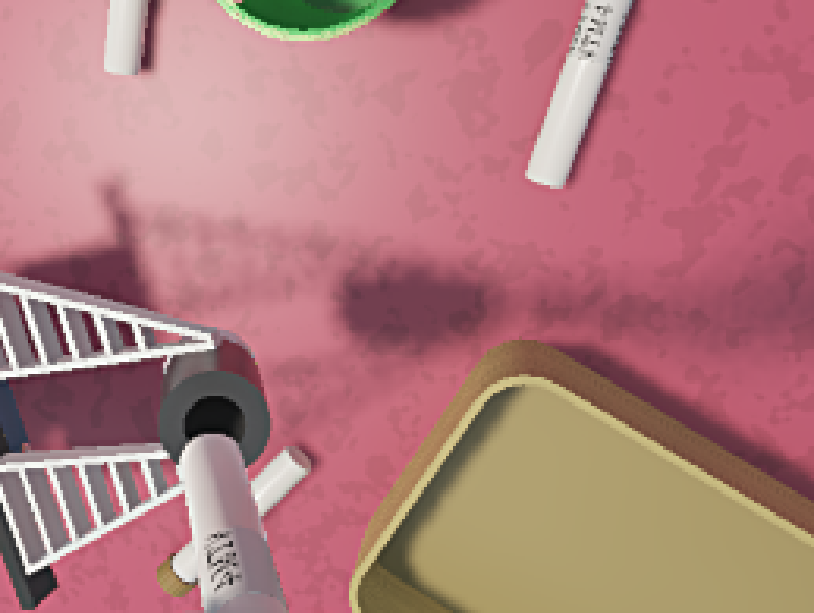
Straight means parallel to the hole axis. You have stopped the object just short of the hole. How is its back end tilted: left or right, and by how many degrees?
Right, 4°

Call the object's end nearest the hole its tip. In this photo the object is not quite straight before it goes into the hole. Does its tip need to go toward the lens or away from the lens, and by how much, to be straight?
Away from the lens, 6°

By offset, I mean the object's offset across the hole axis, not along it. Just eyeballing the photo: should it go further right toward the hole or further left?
It should go further right.

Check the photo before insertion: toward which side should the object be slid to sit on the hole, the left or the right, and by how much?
The right, 1 mm

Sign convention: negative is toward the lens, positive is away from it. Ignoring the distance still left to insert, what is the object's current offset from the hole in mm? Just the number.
-1

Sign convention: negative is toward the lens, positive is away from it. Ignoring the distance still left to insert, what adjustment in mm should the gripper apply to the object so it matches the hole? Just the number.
1
